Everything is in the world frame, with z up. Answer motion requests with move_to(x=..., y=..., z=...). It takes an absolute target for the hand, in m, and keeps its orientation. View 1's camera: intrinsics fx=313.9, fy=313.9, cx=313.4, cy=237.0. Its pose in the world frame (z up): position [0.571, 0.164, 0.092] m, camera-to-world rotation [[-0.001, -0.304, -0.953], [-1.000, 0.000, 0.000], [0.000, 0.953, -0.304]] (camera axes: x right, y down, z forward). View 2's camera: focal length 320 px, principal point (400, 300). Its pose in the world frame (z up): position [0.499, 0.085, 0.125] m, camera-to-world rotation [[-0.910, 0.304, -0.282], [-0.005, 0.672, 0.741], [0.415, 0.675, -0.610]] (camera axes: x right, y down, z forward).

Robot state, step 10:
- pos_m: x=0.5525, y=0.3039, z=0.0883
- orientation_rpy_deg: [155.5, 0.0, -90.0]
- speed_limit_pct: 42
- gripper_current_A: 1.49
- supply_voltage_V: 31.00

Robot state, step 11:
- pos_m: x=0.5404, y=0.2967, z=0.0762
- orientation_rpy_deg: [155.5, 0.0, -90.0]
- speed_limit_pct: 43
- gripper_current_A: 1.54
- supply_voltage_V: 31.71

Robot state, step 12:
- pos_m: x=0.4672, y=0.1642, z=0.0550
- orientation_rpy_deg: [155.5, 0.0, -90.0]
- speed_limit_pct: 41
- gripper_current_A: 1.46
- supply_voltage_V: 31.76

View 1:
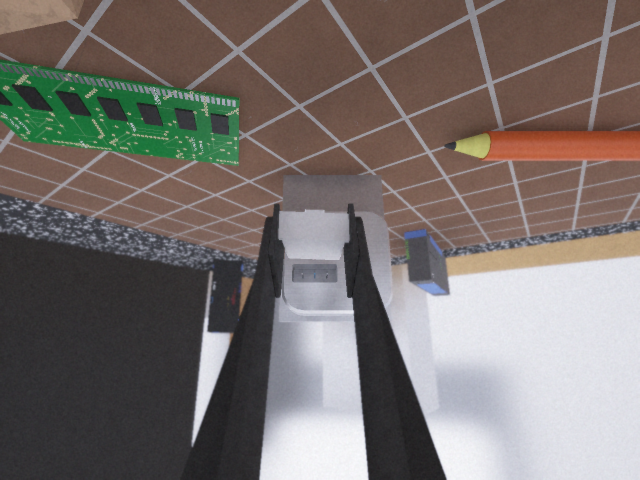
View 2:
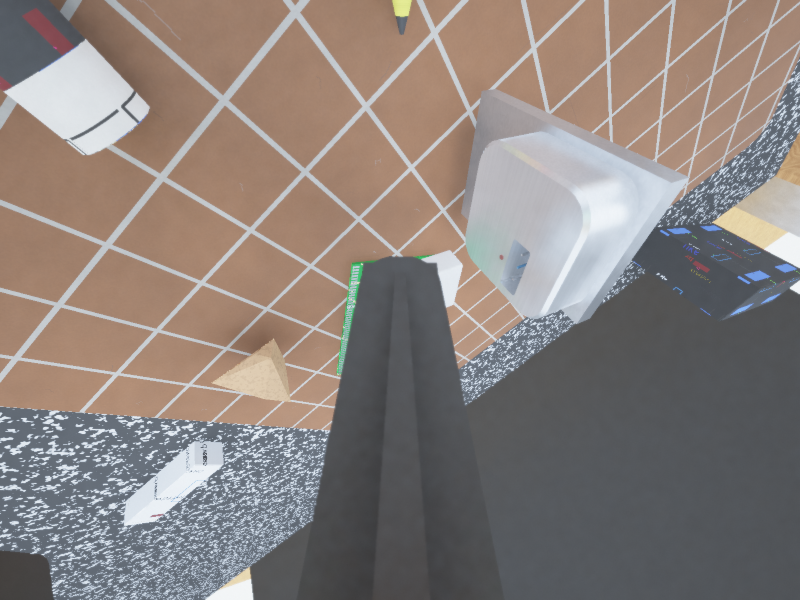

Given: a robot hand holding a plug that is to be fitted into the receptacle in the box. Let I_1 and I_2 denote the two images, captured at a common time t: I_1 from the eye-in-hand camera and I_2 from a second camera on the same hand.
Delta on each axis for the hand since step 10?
x=-0.0853, y=-0.1397, z=-0.0333
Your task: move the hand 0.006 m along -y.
move_to(x=0.4672, y=0.1582, z=0.0550)
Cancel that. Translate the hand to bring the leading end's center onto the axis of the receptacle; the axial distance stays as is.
move_to(x=0.4672, y=0.1638, z=0.0602)
